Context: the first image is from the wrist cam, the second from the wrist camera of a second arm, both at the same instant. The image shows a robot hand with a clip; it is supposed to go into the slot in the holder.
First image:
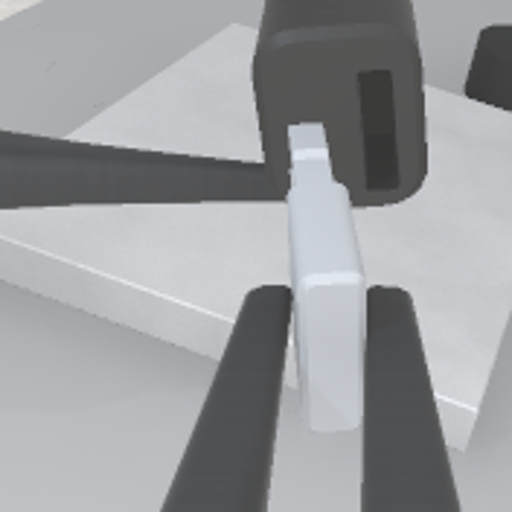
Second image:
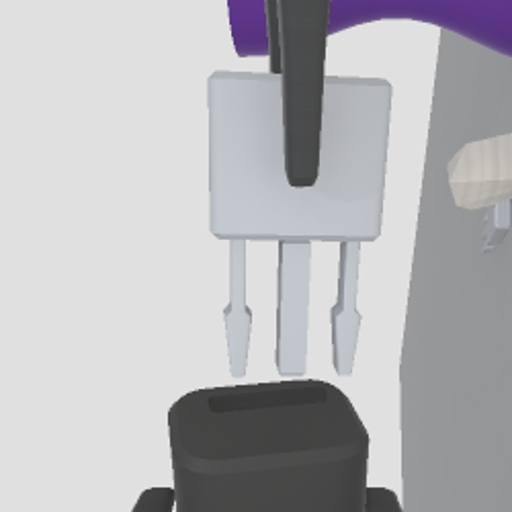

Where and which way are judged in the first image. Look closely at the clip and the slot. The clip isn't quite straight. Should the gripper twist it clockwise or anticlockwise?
anticlockwise
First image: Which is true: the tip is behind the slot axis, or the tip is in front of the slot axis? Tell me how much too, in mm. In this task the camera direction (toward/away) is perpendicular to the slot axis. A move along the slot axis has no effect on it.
behind, 2.7 mm
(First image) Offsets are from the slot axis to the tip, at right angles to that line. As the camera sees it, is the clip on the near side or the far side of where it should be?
the far side
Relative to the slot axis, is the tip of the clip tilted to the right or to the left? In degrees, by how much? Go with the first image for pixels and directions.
left, 6°
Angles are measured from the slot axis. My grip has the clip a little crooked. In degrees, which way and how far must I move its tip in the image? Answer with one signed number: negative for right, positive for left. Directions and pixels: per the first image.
-6°
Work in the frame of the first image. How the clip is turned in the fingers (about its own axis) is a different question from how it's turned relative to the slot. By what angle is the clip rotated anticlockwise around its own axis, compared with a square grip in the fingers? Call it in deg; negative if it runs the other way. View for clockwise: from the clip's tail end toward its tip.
0
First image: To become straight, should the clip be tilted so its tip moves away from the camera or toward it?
It should be tilted so its tip moves away from the camera.
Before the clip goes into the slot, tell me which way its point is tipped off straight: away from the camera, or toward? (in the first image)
Toward
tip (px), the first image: x=307, y=178
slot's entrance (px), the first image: x=378, y=132
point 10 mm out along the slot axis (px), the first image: x=379, y=159
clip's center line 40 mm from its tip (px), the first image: x=330, y=336
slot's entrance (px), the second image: x=269, y=399
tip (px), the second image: x=290, y=370
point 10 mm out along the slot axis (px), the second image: x=268, y=350
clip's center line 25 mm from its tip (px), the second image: x=295, y=218
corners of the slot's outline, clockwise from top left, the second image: x=207, y=396, x=324, y=385, x=332, y=401, x=210, y=413
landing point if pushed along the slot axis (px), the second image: x=290, y=430
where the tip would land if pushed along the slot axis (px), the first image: x=309, y=145
